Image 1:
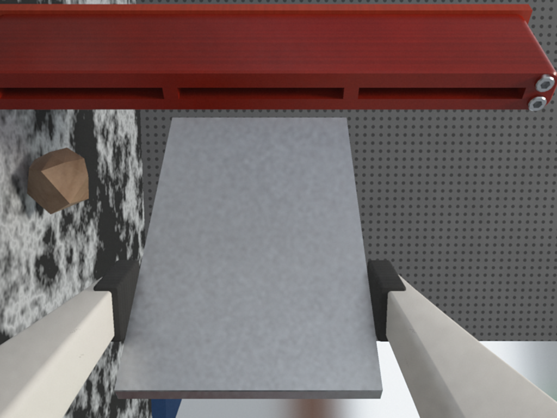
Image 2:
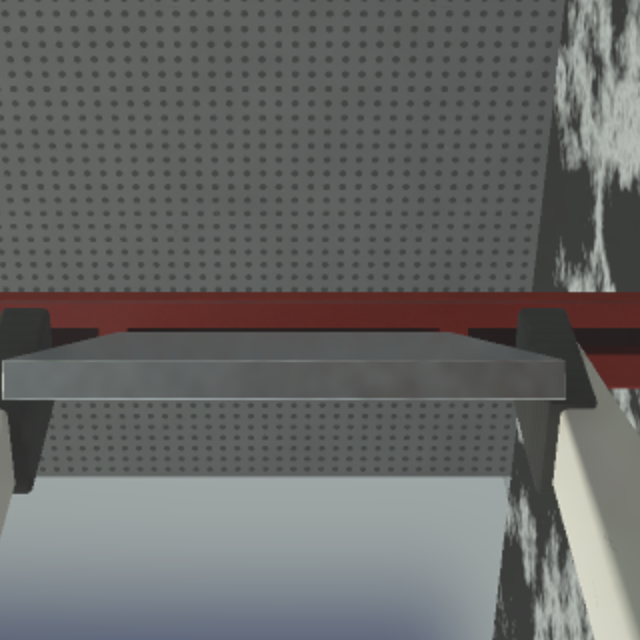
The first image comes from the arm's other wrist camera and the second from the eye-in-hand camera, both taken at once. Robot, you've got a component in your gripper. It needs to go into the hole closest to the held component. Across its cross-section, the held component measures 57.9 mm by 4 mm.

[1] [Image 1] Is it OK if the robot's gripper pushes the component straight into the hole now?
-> Yes. It's lined up and straight, so push it straight in.
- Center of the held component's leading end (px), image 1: (259, 122)
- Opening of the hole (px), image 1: (260, 93)
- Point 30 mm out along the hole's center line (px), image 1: (258, 148)
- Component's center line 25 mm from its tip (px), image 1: (257, 172)
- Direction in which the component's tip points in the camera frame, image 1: [0.00, -0.72, 0.69]
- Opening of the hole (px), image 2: (283, 341)
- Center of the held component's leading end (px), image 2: (284, 343)
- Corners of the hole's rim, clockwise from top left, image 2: (126, 328), (440, 328), (440, 354), (126, 354)
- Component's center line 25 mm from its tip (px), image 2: (284, 349)
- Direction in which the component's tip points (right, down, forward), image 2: [0.00, 0.14, 0.99]
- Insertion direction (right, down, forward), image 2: [0.00, 0.14, 0.99]
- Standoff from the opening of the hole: 16.2 mm
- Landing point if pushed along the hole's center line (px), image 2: (284, 340)
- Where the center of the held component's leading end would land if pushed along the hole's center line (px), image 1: (260, 93)
